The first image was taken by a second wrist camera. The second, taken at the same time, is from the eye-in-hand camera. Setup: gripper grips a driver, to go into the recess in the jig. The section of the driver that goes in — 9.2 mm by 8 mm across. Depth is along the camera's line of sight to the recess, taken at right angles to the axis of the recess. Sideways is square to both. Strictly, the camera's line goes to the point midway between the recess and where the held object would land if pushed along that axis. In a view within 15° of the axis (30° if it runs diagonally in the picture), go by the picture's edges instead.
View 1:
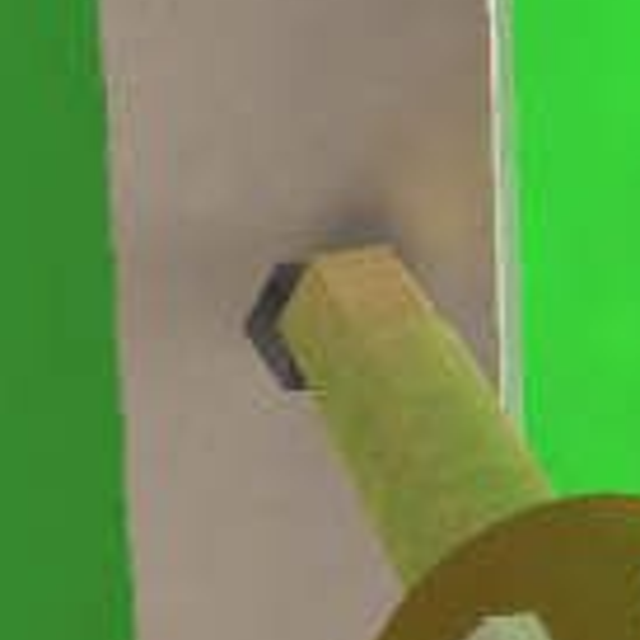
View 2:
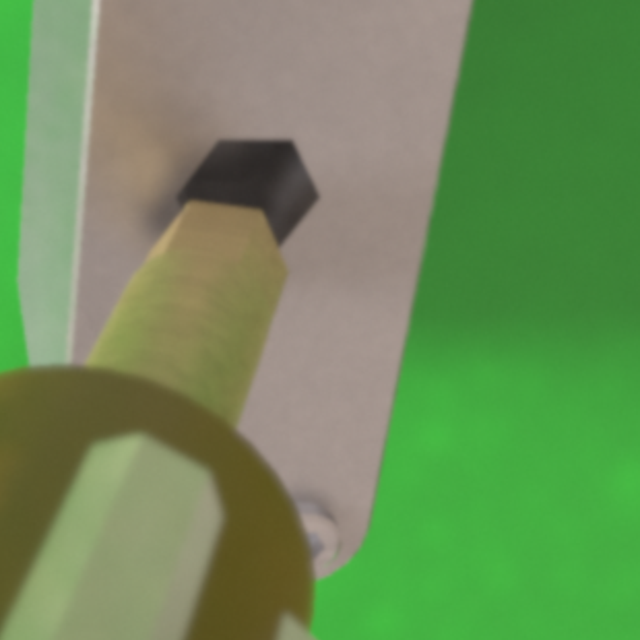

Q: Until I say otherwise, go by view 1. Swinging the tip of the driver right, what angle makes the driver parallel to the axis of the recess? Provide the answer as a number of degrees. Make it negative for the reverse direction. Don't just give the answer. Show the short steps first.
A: Tip at x=349, y=306
30 mm back along its center line: x=502, y=580
If it were straight, that would be at x=302, y=550
The difference has a component of 203.7 px right
At about 19.96 px/mm, that's 203.7 / 19.96 = 10.2 mm
Its tail end leans asin(10.2 / 30) = 20° that way, so its tip points left
Answer: 20
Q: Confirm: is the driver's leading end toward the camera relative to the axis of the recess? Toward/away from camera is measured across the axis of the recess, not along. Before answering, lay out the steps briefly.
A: View 1: tip at x=349, y=306, recess at x=320, y=325
View 2: tip at x=220, y=258, recess at x=247, y=197
Let g be the gap along the axis, d the offset away from view 1's camera, and s the offset to the right in view 1
s ≈ 1.5 mm
In view 1 it looks -1.4 mm out along the axis: 0.4 g + 0.91 d - 0.01 s = -1.4
In view 2 it looks 3.1 mm out along the axis: 0.49 g - 0.68 d - 0.55 s = 3.1
Solving: g = 3.7 mm, d = -3.1 mm
Answer: yes
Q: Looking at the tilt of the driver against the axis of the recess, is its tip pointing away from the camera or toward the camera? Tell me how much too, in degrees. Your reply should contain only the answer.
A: toward, 1 deg
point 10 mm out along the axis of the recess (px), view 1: x=305, y=396
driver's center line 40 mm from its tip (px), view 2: x=85, y=567
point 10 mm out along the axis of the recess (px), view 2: x=276, y=269
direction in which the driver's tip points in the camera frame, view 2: [0.33, -0.43, 0.84]
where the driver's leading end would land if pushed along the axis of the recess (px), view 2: x=211, y=233
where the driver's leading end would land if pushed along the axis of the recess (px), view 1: x=353, y=283
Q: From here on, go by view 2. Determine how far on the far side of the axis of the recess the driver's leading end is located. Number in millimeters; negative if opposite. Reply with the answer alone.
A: 1.6
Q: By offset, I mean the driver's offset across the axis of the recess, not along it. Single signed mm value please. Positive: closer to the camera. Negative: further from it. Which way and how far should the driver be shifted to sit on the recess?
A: 1.6
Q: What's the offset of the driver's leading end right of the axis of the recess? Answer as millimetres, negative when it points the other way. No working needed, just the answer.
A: -3.1
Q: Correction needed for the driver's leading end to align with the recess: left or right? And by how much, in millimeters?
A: right, 3.1 mm
